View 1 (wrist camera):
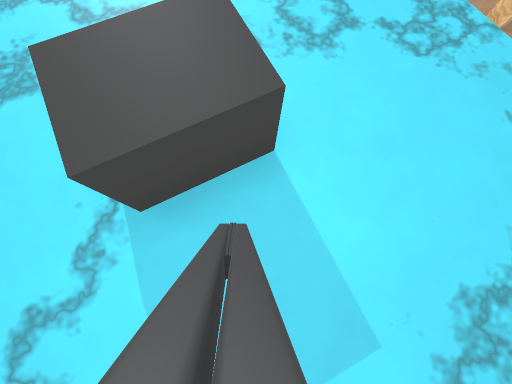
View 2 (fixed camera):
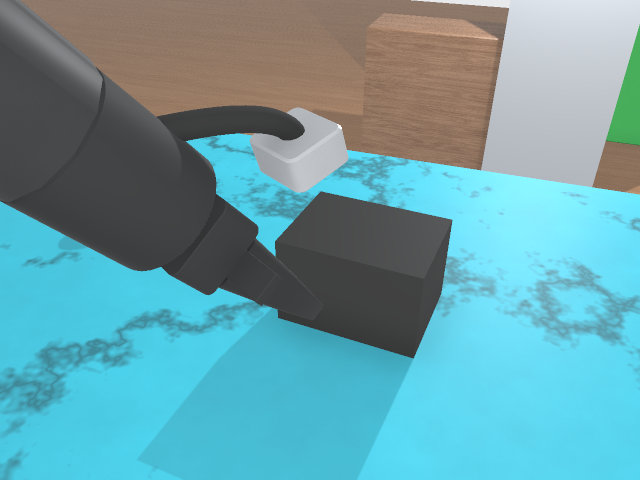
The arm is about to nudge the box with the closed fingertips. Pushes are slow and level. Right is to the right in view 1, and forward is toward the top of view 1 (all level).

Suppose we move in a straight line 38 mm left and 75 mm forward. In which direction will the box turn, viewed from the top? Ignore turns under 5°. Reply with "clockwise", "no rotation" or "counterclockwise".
no rotation
